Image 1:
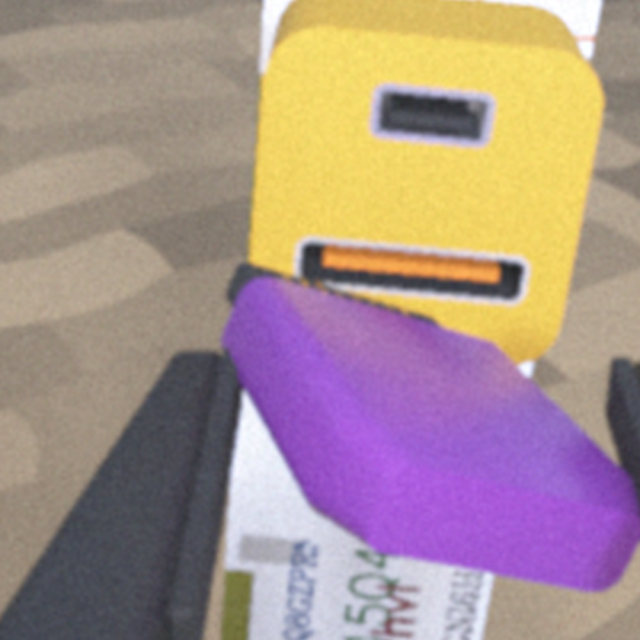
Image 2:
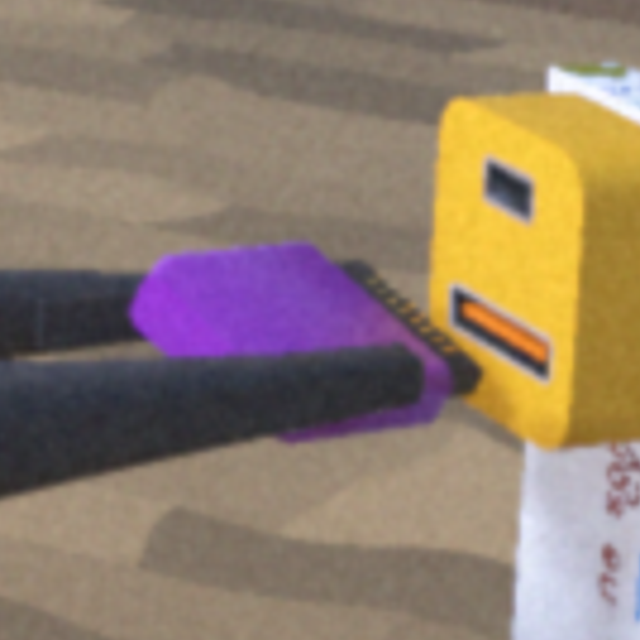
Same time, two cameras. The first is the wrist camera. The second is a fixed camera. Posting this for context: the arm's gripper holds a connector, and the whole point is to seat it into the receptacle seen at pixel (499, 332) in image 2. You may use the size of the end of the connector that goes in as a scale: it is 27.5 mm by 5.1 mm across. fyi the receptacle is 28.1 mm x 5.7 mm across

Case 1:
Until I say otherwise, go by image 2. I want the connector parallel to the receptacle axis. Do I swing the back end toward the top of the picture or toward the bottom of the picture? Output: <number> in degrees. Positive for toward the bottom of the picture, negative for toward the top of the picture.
-1.0
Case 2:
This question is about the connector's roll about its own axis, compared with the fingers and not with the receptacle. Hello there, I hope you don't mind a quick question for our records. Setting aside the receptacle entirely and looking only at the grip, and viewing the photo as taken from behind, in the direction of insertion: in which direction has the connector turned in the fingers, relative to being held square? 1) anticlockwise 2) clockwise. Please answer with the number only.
2
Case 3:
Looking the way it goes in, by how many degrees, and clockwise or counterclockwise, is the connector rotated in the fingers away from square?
It's rotated 23.8° clockwise away from square.
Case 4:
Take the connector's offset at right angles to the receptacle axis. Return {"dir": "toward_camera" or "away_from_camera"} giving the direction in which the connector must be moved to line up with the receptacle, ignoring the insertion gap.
{"dir": "toward_camera"}
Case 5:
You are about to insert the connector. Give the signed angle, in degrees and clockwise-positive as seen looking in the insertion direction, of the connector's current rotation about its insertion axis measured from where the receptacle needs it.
+20.3°
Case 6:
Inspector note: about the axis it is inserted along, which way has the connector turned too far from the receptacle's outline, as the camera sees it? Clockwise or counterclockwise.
clockwise
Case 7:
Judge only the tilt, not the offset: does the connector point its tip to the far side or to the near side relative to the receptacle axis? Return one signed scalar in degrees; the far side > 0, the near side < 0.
21.6
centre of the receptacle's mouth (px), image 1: (411,271)
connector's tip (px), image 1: (333,308)
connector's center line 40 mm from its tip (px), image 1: (481,494)
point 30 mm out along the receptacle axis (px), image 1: (420,413)
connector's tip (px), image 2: (415,326)
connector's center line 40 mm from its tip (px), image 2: (229,348)
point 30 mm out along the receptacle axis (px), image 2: (312,349)
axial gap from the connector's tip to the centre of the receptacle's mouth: 8.3 mm
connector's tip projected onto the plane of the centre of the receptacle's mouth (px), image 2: (466,321)
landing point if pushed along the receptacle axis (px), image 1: (335,274)
